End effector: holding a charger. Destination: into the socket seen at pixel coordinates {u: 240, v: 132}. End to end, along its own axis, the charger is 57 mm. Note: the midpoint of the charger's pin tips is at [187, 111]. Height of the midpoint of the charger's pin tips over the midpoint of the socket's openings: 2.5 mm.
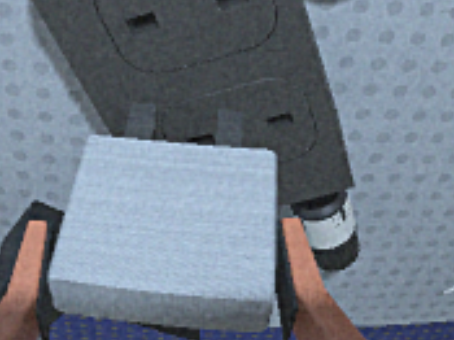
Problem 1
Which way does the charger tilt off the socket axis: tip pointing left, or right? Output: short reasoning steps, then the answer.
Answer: Tip at [187, 111]
50 mm back along its center line: [163, 280]
If it were straight, that would be at [181, 277]
The difference has a component of 18.6 px left
At about 4.99 px/mm, that's 18.6 / 4.99 = 3.7 mm
Its rear end leans asin(3.7 / 50) = 4° that way, so its tip points right
Answer: right

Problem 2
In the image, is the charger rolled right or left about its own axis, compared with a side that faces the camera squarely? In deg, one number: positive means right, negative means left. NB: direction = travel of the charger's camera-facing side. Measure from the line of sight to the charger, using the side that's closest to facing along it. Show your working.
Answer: Across its tip, its midline runs from [132, 106] to [242, 115]
Square to the camera, that would run from [132, 104] to [241, 118]
So it's rolled about 4° left
Answer: -4

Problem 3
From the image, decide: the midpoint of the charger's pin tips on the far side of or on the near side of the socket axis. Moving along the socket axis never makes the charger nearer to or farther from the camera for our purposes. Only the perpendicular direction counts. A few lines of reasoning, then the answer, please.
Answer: Tip at [187, 111], socket at [240, 132]
Gap along the axis ≈ 2.5 mm
Pushed straight in, it lands at [187, 104]
Its miss has a component of 28.9 px to the near side
Scale that way ≈ 2.76 px/mm
Offset = 28.9 / 2.76 = 10.5 mm
Answer: near side

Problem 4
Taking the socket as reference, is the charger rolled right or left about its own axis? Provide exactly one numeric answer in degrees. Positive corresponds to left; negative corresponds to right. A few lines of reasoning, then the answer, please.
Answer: Across its tip, its midline runs from [132, 106] to [242, 115]
Matched to the socket, that would run from [136, 121] to [240, 100]
So it's rolled about 22° right
Answer: -22
